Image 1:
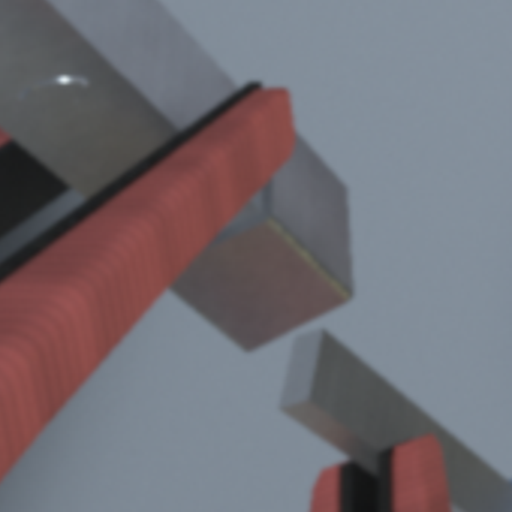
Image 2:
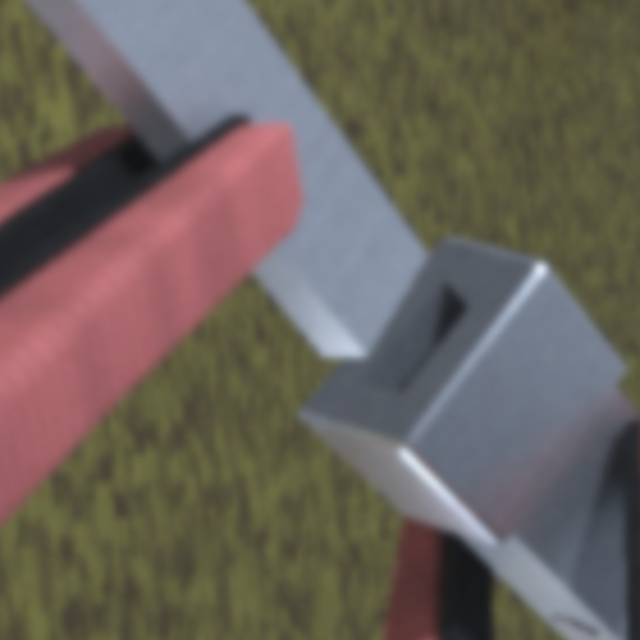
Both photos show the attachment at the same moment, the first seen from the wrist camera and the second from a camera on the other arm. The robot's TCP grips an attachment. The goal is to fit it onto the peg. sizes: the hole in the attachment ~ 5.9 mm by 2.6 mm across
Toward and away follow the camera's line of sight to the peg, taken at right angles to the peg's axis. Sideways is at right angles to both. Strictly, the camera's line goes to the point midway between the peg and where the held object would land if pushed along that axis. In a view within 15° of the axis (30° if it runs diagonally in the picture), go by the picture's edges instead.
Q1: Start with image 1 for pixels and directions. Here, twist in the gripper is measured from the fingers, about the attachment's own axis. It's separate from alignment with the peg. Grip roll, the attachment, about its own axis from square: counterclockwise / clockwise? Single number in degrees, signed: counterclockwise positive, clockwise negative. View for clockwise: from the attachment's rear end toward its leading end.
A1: 31.5

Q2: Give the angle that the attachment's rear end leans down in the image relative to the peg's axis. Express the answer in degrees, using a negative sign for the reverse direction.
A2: -1.4

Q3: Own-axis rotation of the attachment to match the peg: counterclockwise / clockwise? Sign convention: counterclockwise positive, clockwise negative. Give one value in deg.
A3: -14.5

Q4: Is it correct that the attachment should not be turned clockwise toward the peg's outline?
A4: No

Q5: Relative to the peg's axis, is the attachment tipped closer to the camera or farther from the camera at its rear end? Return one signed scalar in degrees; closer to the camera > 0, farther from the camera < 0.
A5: -2.4

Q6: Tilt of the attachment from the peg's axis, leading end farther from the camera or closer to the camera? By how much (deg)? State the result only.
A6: 2.4° closer

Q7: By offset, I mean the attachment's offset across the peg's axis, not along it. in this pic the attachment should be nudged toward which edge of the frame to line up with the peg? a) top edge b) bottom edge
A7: b

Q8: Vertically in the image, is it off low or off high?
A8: High

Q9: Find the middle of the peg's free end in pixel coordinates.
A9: (301, 367)

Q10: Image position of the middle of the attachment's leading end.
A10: (300, 266)

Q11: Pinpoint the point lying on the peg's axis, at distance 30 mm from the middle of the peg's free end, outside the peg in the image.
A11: (76, 197)

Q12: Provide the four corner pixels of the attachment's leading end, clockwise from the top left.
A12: (246, 233), (348, 184), (356, 300), (245, 357)

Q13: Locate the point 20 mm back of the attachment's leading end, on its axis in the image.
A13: (157, 129)

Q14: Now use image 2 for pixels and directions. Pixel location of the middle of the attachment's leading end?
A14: (424, 335)

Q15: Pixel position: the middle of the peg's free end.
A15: (377, 305)

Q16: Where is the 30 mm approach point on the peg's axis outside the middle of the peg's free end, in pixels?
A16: (579, 565)

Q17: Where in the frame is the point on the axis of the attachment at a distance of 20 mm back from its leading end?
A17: (562, 486)

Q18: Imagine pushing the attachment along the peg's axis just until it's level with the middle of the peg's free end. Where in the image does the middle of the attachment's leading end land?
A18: (355, 244)

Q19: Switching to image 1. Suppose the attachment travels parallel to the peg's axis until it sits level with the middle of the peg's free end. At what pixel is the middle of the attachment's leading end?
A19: (352, 312)

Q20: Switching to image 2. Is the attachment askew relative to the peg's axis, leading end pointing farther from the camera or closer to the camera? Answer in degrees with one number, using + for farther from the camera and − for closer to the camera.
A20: -1.1
